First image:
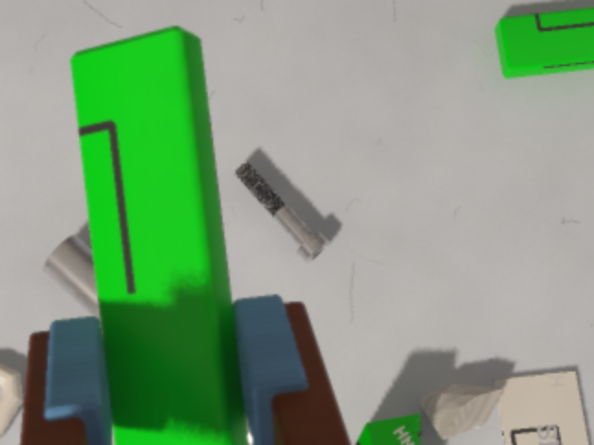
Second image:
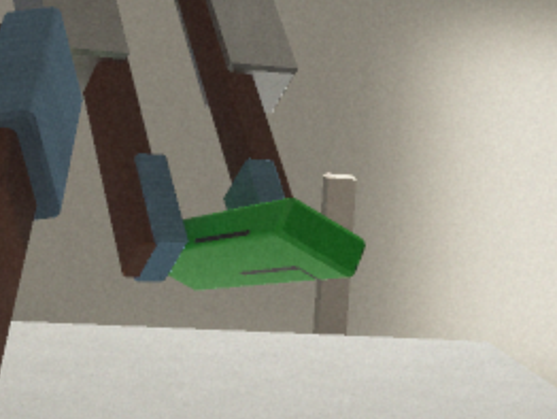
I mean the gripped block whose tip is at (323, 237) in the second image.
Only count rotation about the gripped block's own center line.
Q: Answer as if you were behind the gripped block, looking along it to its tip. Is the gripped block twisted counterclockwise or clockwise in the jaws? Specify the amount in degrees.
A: 26.5° counterclockwise

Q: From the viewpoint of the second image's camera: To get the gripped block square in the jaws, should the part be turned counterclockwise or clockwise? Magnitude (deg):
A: 26.5° counterclockwise

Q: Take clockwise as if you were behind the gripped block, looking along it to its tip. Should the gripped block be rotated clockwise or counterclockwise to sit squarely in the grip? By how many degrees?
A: 26.5° clockwise

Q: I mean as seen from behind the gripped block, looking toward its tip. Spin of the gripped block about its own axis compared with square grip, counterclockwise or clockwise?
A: Counterclockwise
